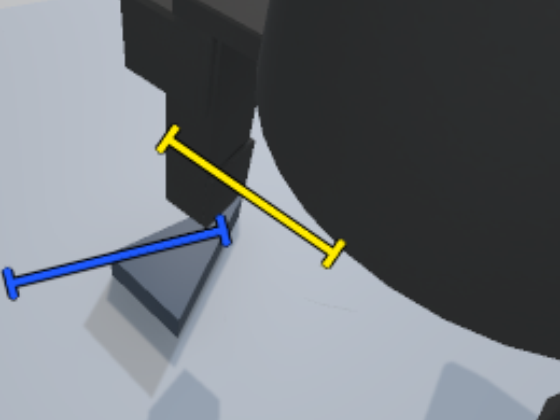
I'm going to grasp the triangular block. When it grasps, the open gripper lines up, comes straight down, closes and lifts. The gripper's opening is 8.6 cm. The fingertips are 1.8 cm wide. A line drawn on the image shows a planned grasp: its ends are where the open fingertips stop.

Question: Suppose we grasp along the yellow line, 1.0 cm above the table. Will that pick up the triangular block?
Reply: Yes
